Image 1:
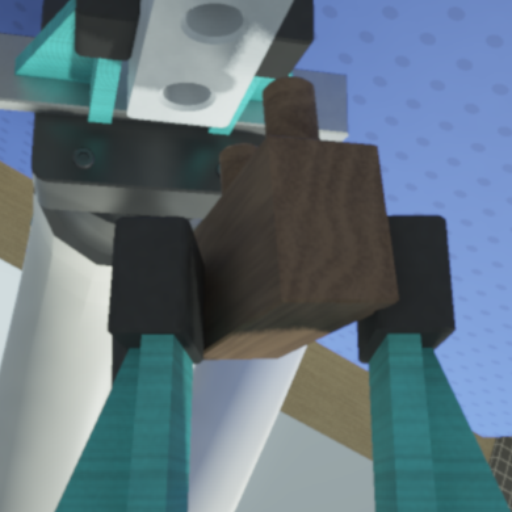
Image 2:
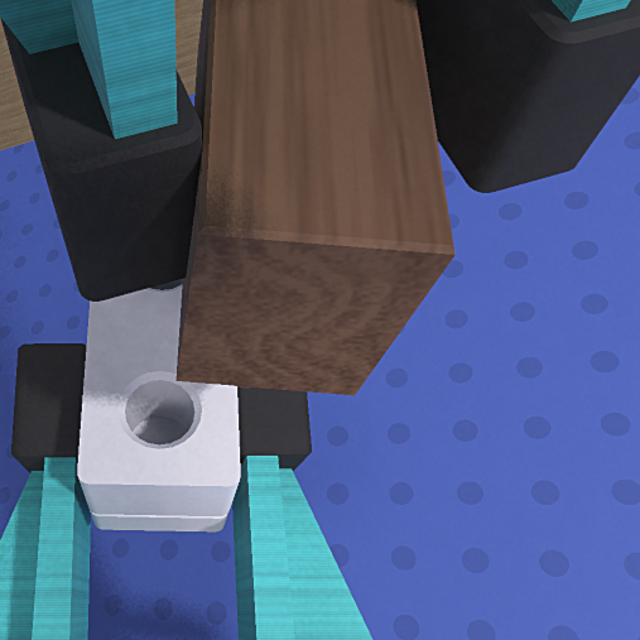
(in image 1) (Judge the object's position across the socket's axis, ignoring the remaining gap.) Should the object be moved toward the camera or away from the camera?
toward the camera
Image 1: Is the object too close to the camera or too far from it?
Too far
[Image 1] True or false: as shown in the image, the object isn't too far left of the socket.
True
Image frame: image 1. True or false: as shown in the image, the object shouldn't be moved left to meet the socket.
False
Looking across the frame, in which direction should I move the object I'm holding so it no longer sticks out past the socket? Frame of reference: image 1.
To the left.
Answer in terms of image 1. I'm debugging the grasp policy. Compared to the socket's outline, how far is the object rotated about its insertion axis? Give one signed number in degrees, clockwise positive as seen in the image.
3.1°
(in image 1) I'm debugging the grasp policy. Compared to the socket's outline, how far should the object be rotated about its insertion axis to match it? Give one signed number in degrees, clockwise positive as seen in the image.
-3.1°
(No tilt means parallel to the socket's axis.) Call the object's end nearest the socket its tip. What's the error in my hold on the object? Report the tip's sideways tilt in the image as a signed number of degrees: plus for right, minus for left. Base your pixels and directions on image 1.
-2.4°
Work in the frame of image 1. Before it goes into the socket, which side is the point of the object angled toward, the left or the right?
It's angled toward the left.
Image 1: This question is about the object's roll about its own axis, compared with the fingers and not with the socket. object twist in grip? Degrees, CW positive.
+20.9°
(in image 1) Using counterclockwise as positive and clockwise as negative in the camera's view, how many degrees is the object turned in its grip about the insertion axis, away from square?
-20.9°
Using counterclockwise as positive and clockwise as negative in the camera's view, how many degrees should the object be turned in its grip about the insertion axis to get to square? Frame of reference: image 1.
+20.9°
